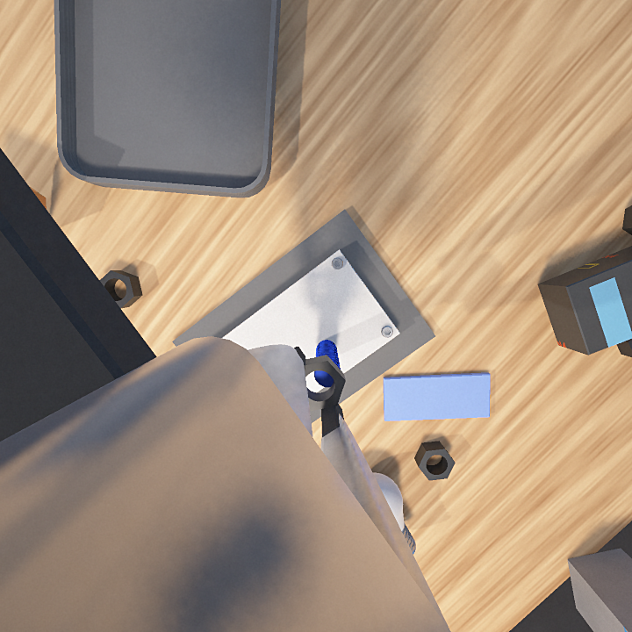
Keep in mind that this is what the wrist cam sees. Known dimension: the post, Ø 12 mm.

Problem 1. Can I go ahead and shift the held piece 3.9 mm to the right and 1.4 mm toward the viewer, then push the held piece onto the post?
Yes. It's already straight, so go ahead.
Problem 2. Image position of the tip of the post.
(327, 375)
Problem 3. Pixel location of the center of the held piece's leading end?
(318, 378)
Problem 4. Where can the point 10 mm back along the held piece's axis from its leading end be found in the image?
(319, 386)
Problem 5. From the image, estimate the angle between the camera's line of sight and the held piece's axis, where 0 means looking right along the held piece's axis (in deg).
18
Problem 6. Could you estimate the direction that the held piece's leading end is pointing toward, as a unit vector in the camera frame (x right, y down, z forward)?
[0.00, -0.13, 0.99]
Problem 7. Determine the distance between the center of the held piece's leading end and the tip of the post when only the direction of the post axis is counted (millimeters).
0.4
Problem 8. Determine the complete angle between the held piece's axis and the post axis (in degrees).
1
